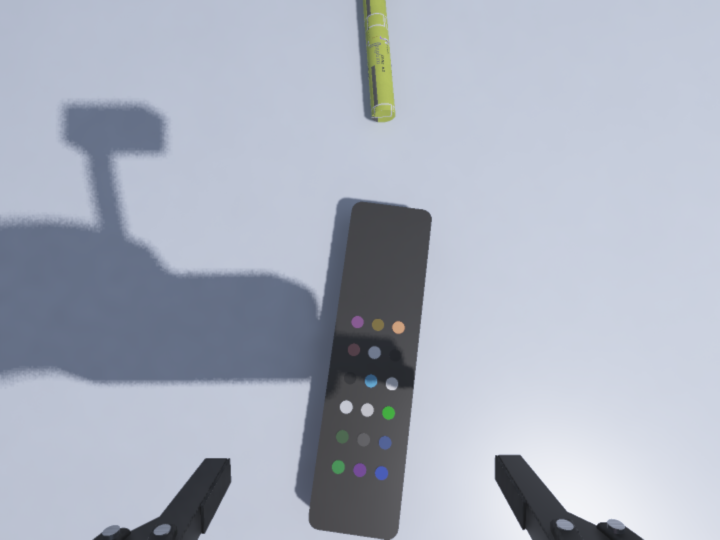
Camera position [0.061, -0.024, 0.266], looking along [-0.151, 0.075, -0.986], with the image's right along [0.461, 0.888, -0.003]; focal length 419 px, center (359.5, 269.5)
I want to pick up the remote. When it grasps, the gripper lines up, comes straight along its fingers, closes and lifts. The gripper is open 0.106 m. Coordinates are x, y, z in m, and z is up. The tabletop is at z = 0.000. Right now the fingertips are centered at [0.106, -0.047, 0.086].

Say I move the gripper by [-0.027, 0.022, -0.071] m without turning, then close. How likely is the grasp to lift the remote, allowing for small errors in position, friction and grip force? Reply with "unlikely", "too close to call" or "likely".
too close to call

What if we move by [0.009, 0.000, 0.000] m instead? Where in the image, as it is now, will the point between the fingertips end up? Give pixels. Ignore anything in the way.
[373, 489]

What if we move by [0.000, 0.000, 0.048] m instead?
[363, 517]

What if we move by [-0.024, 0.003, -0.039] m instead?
[345, 397]

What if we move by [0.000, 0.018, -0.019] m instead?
[398, 435]
